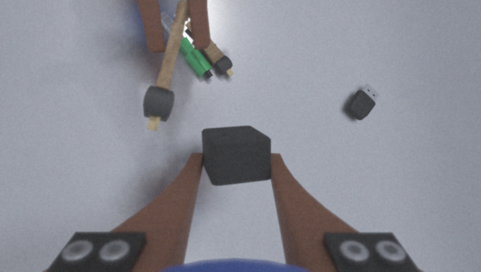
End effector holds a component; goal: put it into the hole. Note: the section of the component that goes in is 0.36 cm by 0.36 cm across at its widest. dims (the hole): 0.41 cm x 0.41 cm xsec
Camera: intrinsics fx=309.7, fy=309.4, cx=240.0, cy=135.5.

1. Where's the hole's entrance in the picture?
(221, 135)

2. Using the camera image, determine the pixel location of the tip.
(151, 129)

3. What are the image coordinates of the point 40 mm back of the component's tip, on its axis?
(178, 28)

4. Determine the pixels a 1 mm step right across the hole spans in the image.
2.3

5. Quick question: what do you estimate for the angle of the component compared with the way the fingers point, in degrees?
24 deg

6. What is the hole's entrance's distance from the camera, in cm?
13.3 cm

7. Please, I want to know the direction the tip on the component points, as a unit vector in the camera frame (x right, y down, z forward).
[-0.19, 0.96, -0.21]

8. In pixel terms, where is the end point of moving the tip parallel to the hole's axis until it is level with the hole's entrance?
(153, 151)

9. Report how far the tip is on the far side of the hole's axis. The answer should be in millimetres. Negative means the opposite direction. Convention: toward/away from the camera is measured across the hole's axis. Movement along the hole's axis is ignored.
-19.8

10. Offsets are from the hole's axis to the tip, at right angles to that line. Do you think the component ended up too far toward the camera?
Yes

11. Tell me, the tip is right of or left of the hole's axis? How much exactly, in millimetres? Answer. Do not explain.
left, 26.4 mm

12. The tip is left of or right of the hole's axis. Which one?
left

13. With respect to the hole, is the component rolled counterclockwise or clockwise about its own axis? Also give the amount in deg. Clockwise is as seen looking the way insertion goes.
Unclear from this view: probably between 22 deg clockwise and 21 deg counterclockwise. I'd look again from closer, or from another side.

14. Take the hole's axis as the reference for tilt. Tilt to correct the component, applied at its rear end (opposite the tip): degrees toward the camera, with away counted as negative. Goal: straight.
22°

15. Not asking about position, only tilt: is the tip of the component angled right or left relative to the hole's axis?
left

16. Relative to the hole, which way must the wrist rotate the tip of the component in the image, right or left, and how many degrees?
Right, 16 degrees
